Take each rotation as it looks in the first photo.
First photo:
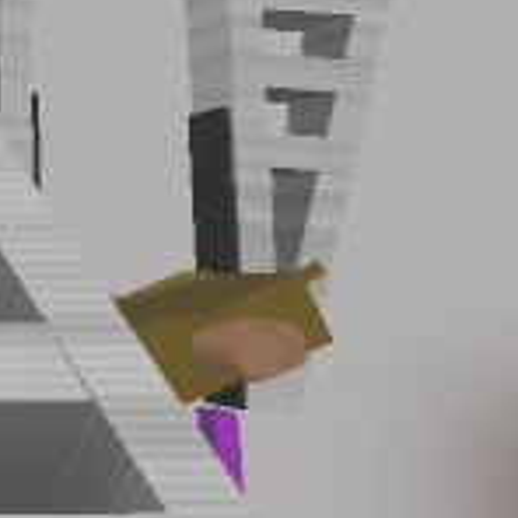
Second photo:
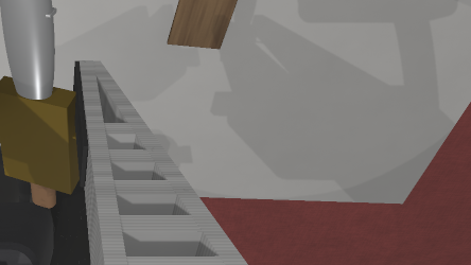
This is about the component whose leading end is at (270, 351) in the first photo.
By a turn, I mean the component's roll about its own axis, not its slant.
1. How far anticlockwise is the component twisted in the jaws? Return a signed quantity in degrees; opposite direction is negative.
25
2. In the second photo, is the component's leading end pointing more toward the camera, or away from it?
Away
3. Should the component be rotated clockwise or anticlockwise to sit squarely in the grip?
Clockwise
